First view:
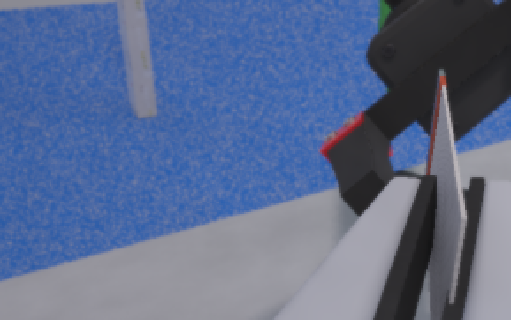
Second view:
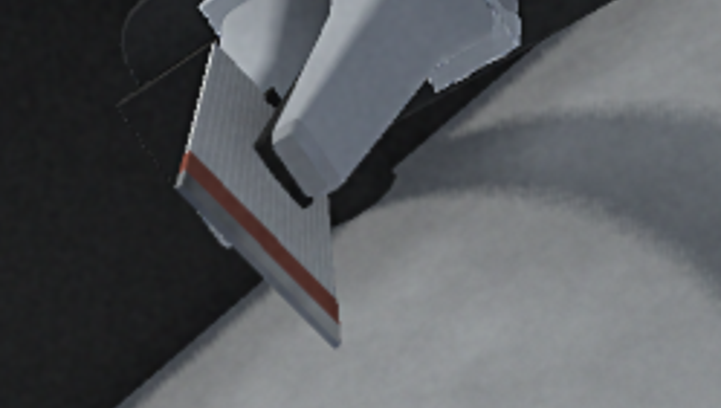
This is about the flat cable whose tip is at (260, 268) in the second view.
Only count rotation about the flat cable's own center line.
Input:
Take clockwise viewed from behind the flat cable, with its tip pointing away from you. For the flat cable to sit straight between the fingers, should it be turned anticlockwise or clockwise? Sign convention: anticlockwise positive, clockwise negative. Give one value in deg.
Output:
7

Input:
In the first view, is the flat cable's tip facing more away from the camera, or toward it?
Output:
Away

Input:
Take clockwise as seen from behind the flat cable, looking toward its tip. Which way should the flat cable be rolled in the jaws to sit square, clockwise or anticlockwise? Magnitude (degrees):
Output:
7° anticlockwise

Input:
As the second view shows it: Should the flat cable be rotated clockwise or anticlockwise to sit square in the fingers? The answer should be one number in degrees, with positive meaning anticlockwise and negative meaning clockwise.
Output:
-7

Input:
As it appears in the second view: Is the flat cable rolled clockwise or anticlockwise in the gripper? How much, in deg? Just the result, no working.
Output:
7° anticlockwise
